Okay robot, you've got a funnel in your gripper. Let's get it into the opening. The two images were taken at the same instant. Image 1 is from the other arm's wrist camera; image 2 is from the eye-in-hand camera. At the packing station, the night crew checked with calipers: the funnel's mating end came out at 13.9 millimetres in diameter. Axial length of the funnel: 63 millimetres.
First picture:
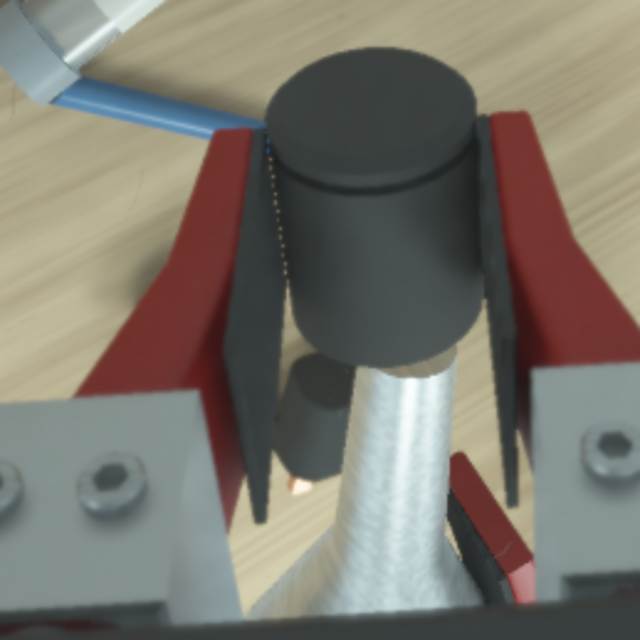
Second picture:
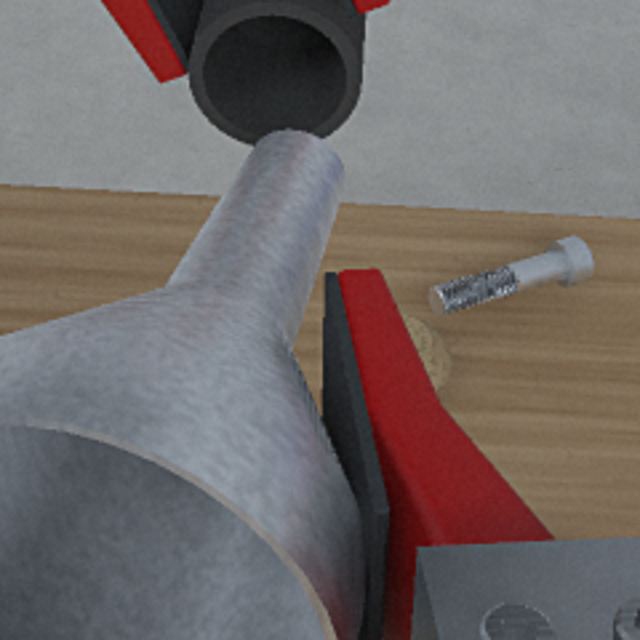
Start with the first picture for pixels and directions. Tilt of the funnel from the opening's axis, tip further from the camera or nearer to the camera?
Further
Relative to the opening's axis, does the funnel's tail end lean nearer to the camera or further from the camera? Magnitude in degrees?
Nearer, 6 degrees
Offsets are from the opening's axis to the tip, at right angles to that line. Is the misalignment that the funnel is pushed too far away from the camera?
Yes
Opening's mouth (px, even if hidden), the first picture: x=387, y=294
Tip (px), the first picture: x=408, y=346
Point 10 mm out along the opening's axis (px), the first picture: x=393, y=362
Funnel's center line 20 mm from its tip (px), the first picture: x=394, y=479
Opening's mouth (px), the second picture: x=274, y=78
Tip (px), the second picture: x=296, y=172
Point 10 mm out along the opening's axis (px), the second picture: x=266, y=125
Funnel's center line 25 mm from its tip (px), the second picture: x=232, y=308
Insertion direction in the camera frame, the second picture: [0.15, -0.57, 0.81]
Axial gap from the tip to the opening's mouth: 13.1 mm
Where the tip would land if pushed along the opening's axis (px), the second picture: x=304, y=108
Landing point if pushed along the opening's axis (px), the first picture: x=401, y=260
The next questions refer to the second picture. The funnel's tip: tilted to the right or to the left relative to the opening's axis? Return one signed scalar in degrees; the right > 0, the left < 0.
+11
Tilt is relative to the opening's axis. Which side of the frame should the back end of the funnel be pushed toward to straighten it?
Right
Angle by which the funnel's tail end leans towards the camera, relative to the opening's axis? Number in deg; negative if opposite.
+2
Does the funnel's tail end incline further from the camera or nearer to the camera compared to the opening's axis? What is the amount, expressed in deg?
Nearer, 2 degrees
